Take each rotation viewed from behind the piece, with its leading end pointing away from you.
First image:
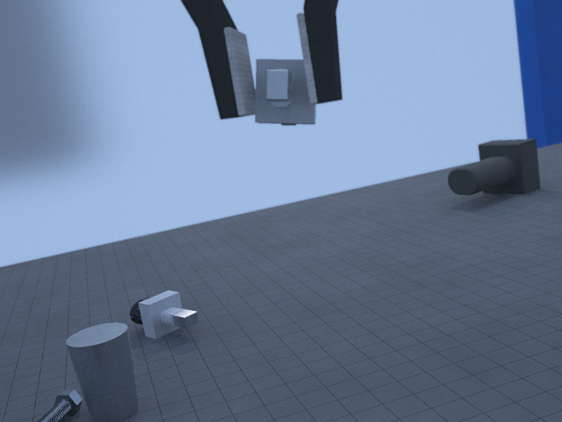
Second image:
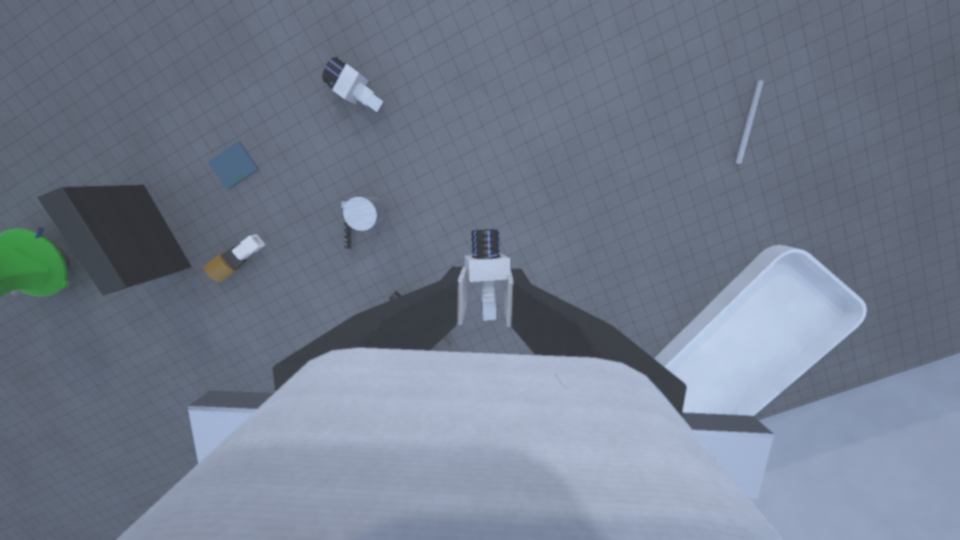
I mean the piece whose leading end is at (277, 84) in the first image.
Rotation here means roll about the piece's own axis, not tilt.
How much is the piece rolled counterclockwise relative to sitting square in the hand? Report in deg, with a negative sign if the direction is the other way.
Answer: 10
